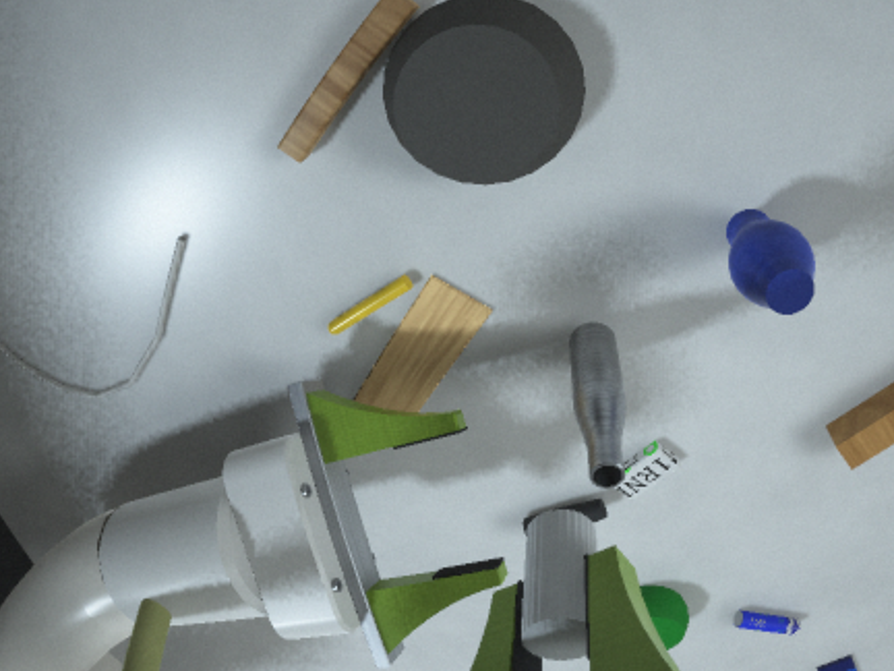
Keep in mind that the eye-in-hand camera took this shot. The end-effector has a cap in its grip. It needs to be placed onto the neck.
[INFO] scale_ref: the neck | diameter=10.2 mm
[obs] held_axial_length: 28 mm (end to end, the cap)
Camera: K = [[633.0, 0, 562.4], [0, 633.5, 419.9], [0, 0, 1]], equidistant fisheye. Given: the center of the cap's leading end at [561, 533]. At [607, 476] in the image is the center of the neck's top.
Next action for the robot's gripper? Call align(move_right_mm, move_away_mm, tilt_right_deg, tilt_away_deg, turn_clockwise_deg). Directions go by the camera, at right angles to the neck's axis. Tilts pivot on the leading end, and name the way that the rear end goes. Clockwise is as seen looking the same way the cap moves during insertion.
align(12.2, 18.7, 1, 3, 0)
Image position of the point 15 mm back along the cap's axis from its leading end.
[561, 587]
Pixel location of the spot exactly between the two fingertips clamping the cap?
[562, 578]
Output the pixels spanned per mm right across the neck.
3.6
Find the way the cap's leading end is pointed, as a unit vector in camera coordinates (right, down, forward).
[0.00, -0.61, 0.80]
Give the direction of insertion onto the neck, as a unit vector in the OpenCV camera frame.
[-0.02, -0.64, 0.77]
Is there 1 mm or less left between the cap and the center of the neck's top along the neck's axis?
No
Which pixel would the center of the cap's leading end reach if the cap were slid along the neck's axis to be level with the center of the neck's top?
[558, 428]
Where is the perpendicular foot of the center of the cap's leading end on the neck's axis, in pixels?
[618, 578]
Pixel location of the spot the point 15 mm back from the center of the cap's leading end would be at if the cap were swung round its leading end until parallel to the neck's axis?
[563, 589]
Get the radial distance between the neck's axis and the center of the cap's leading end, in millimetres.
22.4
